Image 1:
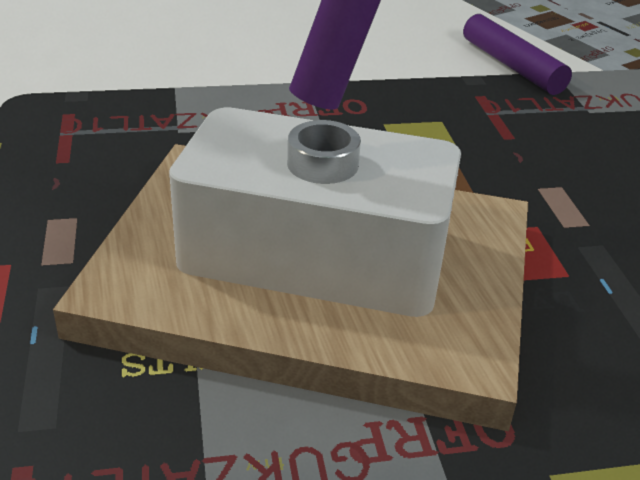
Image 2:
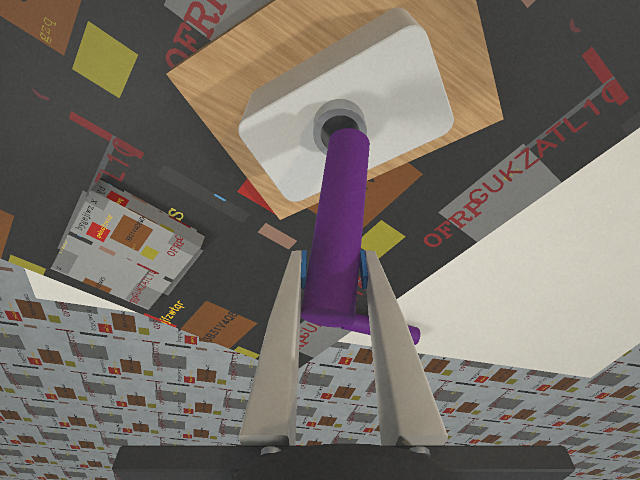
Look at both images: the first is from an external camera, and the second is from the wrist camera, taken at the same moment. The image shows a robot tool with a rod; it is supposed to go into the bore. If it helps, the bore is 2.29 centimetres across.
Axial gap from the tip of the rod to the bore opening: 19.1 mm
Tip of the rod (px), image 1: [314, 97]
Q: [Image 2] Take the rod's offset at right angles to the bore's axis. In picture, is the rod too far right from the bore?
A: Yes
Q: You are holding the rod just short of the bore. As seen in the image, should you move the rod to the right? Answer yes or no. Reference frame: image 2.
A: No
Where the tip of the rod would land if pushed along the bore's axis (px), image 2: [347, 128]
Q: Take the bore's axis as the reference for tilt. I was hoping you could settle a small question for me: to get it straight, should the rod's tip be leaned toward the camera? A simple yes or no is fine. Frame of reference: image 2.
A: No
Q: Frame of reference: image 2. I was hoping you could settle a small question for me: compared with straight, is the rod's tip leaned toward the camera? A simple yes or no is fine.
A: Yes
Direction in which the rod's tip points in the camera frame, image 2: [0.13, -0.85, 0.50]
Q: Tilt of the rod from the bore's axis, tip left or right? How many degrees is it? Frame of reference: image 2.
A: 10° right
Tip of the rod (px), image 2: [349, 144]
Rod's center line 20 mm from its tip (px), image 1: [331, 52]
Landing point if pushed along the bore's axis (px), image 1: [312, 137]
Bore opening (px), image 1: [324, 137]
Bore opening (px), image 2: [340, 134]
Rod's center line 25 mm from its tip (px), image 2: [344, 180]
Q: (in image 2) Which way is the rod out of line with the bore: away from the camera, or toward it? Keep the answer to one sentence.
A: It is out of line toward the camera.
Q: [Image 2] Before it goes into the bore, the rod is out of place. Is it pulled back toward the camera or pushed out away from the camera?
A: Pulled back
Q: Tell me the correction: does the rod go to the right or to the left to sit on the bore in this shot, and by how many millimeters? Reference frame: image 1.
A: To the right, 5.2 millimeters
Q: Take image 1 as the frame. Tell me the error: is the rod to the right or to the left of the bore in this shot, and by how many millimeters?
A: To the left, 5.2 millimeters
